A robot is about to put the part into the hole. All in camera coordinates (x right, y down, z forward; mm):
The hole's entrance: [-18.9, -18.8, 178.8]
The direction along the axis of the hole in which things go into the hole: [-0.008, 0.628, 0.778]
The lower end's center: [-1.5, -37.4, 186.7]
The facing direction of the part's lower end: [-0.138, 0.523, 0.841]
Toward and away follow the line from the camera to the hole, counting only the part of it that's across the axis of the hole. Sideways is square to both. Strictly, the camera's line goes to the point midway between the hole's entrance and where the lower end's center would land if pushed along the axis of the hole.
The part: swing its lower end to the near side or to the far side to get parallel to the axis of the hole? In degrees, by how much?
near side, 8°
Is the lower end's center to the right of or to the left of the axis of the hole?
right
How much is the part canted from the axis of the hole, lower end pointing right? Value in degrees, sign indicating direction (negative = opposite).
-7
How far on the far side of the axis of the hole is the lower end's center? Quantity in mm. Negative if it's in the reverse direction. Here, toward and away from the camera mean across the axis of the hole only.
18
